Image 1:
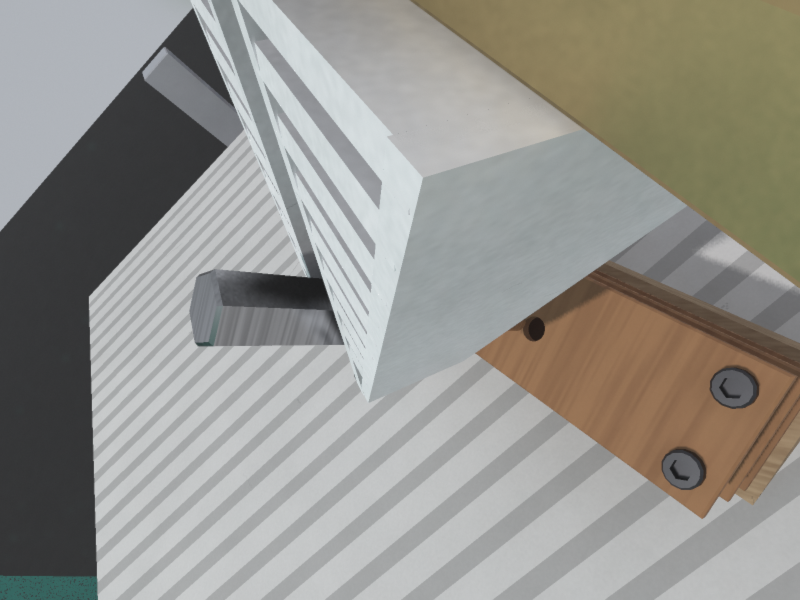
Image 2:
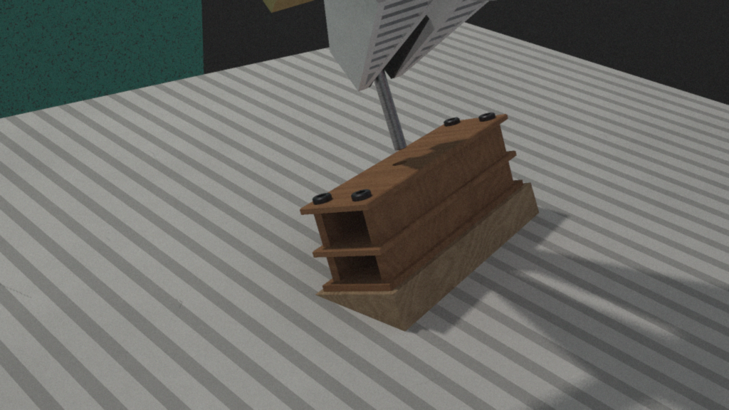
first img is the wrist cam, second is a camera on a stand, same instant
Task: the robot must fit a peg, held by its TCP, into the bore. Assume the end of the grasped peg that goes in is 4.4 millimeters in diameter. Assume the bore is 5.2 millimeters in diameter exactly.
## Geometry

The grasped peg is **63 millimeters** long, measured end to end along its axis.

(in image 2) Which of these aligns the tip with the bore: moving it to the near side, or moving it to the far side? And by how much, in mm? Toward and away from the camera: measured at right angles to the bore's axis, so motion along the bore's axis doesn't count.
Near side, 0.8 mm

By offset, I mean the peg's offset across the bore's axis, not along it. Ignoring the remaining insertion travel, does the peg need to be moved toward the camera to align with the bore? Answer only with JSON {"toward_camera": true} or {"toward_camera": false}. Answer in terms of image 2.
{"toward_camera": true}

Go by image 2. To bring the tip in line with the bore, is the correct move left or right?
Left

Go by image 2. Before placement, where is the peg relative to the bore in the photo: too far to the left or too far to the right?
It's too far to the right.

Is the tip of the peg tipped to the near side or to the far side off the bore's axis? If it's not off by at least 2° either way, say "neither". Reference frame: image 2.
Near side

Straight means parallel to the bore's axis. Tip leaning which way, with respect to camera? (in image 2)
Toward the camera.

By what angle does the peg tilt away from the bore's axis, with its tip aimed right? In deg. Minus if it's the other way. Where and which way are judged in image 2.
+2

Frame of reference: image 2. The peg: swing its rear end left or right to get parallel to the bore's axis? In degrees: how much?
Right, 2°
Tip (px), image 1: (517, 320)
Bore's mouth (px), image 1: (533, 328)
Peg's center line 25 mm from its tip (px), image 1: (428, 316)
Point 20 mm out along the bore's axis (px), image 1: (473, 323)
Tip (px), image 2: (400, 148)
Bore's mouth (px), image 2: (399, 163)
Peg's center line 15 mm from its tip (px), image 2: (388, 106)
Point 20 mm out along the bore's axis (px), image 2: (384, 106)
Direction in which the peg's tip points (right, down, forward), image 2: [0.29, 0.94, 0.19]
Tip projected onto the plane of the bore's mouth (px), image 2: (404, 161)
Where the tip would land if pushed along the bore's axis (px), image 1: (529, 321)
